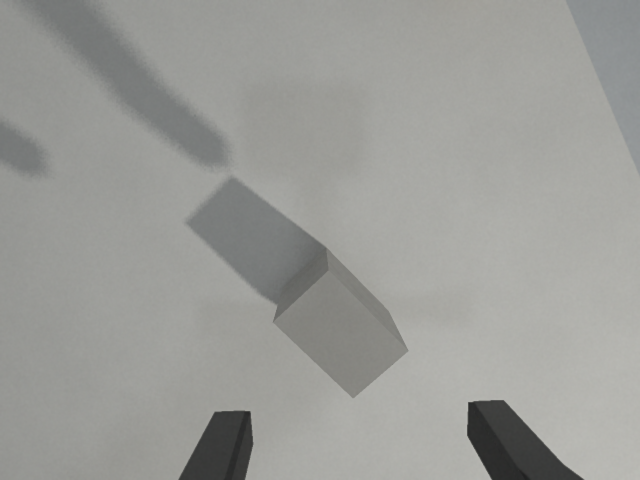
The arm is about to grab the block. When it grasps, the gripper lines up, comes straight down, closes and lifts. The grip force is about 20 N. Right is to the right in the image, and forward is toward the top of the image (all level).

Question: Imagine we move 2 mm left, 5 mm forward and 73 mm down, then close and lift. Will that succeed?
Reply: Yes

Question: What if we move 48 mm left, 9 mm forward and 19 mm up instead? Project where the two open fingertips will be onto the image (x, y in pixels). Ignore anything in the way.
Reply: (54, 447) and (313, 436)

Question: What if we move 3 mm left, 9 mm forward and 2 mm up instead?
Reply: (240, 406) and (463, 396)

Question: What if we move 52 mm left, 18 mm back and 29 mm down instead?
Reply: (135, 419) and (305, 412)

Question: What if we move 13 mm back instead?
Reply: (253, 462) and (464, 453)

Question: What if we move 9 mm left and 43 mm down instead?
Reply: (248, 359) and (407, 353)

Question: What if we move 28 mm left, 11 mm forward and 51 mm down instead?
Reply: (207, 327) and (360, 320)

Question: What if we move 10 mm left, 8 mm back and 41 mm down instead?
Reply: (246, 379) and (405, 372)
